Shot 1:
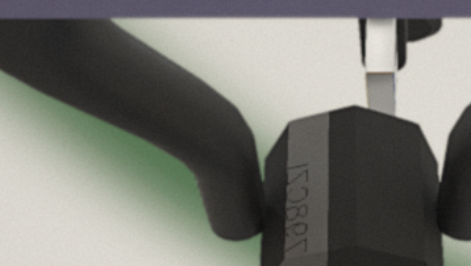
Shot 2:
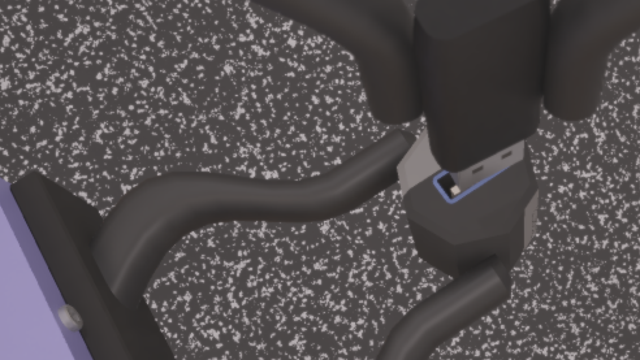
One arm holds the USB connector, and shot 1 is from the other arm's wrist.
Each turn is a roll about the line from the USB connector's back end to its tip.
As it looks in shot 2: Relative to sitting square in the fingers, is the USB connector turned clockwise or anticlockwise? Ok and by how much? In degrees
Anticlockwise, 28 deg
